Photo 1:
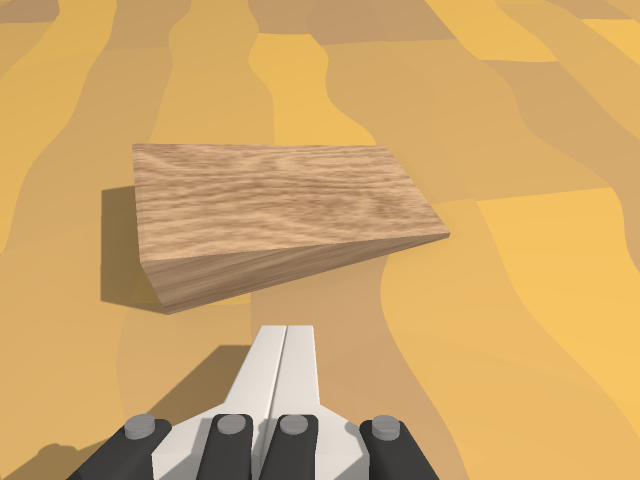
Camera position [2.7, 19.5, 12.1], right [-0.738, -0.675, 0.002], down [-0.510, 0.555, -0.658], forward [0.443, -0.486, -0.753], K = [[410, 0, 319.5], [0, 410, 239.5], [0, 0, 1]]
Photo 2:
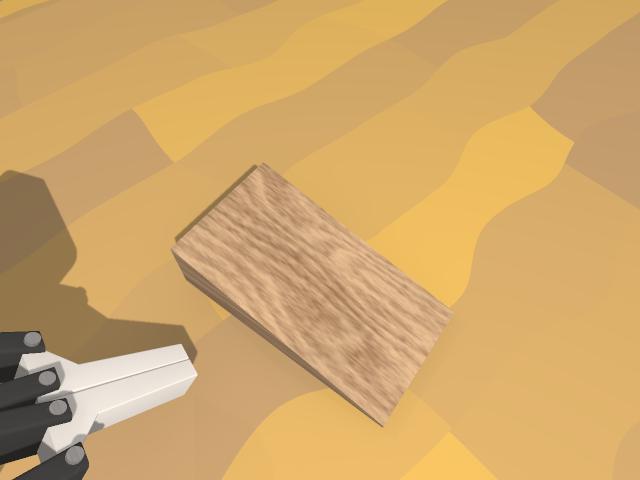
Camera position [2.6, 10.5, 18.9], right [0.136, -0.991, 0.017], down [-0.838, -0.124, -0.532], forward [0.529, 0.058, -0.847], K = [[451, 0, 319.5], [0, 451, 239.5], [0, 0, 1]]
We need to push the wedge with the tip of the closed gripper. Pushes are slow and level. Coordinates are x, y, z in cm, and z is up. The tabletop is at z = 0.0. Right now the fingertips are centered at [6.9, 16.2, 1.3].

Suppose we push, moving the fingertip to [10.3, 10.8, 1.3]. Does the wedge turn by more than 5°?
Yes.

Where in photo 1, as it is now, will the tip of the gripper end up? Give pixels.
[325, 198]

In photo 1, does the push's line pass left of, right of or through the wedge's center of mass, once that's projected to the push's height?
Right of it

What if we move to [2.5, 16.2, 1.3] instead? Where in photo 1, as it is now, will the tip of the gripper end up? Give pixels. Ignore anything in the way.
[419, 467]
